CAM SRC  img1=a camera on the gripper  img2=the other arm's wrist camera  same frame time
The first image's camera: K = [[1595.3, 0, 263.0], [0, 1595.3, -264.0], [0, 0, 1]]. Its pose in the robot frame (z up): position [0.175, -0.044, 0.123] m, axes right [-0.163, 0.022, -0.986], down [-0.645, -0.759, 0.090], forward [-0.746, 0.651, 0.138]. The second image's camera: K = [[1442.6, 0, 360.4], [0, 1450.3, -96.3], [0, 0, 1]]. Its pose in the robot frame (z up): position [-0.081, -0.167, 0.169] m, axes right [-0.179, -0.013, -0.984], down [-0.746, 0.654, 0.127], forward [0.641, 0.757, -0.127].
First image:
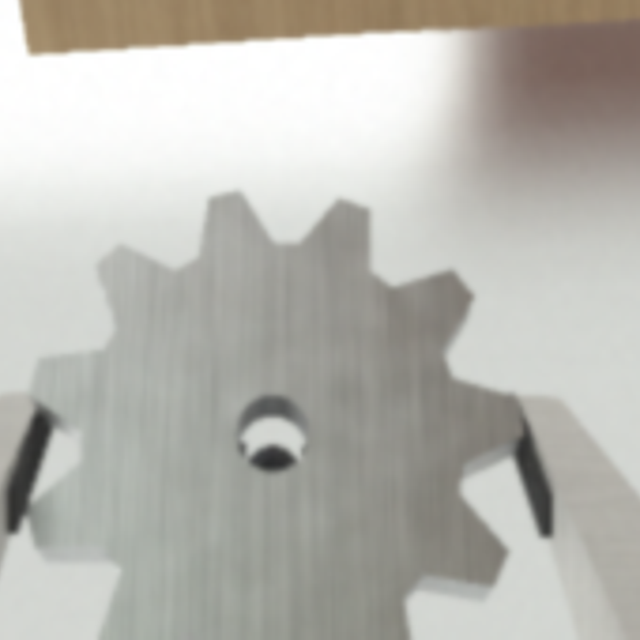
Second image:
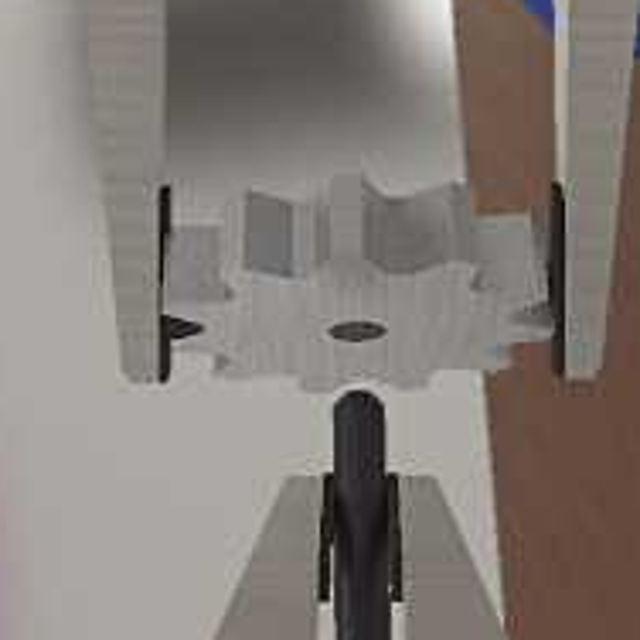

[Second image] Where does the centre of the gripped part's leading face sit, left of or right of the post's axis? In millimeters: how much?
0.0 mm
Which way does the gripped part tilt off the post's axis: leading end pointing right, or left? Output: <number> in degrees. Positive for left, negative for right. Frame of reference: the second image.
0
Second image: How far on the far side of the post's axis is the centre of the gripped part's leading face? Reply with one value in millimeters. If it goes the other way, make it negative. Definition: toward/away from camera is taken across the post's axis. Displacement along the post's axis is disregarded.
0.3
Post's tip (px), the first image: [272, 473]
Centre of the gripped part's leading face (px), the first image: [272, 454]
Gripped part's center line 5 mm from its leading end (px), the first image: [272, 443]
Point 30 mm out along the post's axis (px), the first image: [272, 407]
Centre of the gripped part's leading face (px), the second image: [357, 331]
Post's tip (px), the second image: [358, 393]
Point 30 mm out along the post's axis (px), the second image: [354, 172]
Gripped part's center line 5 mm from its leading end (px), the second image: [356, 293]
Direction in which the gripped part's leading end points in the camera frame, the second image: [0.02, 0.81, -0.59]
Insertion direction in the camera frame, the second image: [0.02, 0.81, -0.59]
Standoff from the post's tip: 8.0 mm
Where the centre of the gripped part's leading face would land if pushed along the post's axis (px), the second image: [358, 394]
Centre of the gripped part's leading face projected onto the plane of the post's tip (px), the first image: [272, 469]
